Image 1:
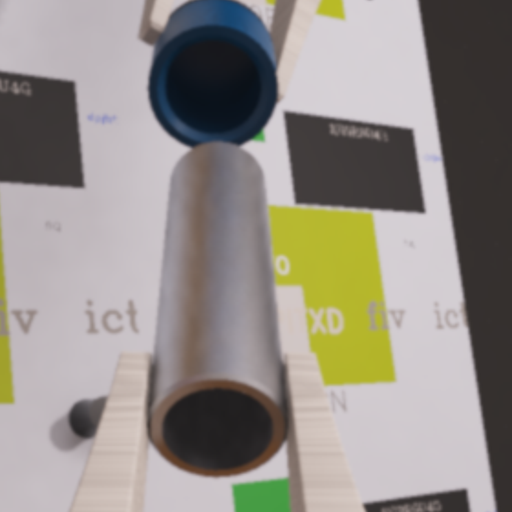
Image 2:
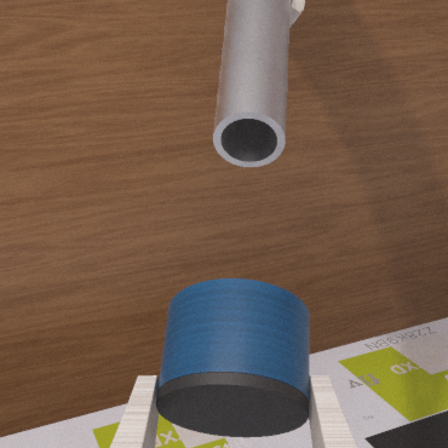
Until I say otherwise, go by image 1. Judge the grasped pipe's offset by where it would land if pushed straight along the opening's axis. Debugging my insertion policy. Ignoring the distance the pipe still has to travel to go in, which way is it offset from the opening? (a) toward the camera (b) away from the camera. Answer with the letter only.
a

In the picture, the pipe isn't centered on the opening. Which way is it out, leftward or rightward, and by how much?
Rightward, 1.5 mm

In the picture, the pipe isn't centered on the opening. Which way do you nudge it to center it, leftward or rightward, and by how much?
Leftward, 1.5 mm

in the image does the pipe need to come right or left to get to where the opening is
left
